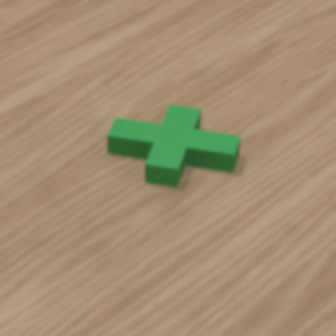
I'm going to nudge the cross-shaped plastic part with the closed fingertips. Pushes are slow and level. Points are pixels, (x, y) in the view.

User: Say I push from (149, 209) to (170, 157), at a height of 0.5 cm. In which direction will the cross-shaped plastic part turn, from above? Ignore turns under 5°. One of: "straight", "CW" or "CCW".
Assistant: straight
